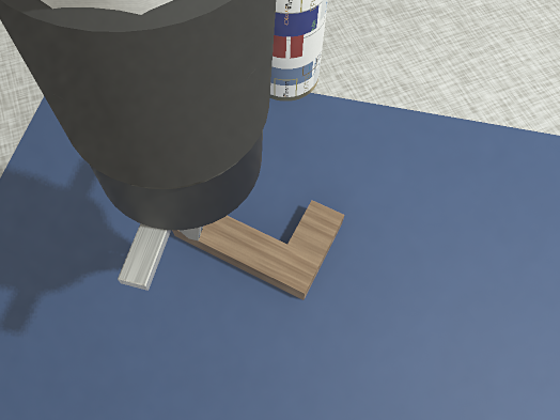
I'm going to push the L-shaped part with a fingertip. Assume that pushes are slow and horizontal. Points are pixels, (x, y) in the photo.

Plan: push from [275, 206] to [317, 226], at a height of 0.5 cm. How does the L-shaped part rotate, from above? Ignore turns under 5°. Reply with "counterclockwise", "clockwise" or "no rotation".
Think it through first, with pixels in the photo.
In the photo, it goes mostly right.
The center of mass is at [264, 244].
The push's line passes above the center of mass.
Pushing right, above the center of mass, turns it clockwise.
Answer: clockwise
